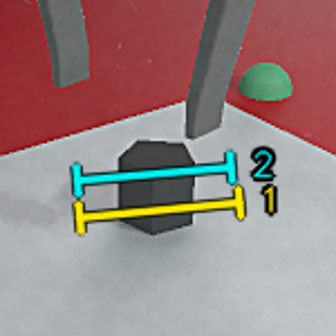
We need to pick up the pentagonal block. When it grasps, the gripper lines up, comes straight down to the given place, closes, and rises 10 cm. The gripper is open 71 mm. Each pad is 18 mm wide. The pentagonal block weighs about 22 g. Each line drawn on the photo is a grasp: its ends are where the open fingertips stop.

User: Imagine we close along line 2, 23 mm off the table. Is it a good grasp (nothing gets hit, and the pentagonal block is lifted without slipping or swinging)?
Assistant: Yes
